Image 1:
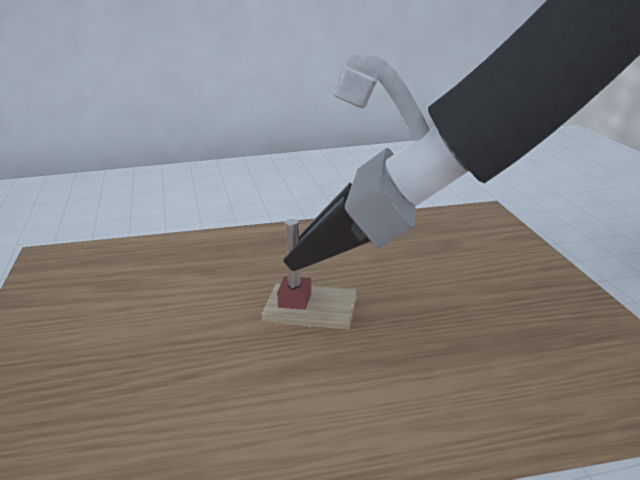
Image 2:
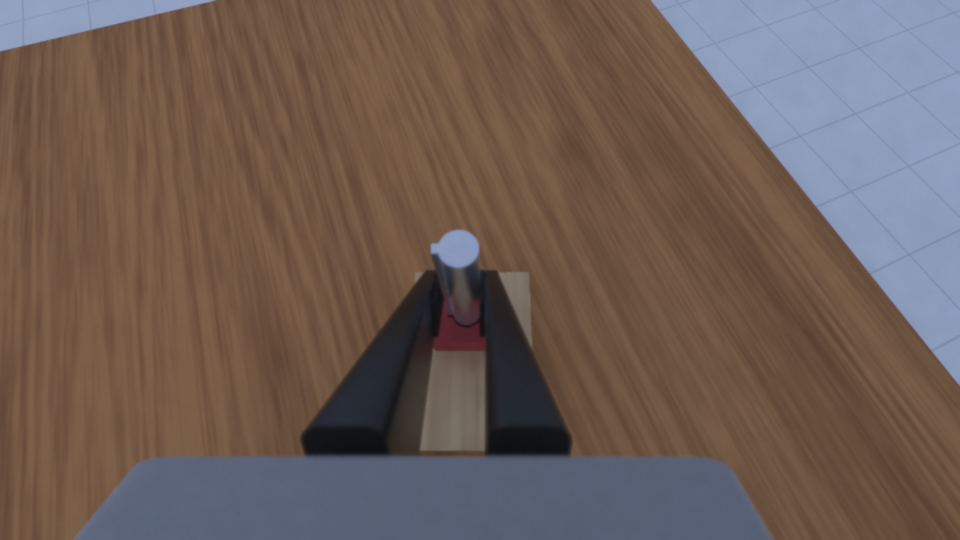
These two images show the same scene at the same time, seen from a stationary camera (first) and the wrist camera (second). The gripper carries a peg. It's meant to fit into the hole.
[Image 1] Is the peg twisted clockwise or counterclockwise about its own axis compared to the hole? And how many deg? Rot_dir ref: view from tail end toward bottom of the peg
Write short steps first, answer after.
Across its bottom, its midline runs from [288, 283] to [300, 284]
Matched to the hole, that would run from [288, 283] to [300, 284]
So it's rolled about 0°
Final answer: 0 degrees
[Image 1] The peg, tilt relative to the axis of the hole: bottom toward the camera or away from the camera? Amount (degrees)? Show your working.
If it were straight, the peg would be seen about 60° from end-on
It's seen about 60° from end-on
Its tail end leans 60 - 60 = 0°
Final answer: 0 degrees
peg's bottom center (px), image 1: [294, 283]
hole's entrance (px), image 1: [294, 284]
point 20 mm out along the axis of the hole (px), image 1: [293, 264]
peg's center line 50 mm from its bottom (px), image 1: [292, 231]
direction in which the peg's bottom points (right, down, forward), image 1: [0.02, 0.89, 0.45]
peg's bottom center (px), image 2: [466, 311]
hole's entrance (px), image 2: [467, 312]
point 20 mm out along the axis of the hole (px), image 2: [465, 296]
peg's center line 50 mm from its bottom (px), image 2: [460, 262]
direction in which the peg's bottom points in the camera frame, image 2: [0.00, 0.39, 0.92]
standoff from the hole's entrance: 1.2 mm
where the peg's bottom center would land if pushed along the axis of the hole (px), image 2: [466, 312]
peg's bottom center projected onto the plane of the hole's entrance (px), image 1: [294, 284]
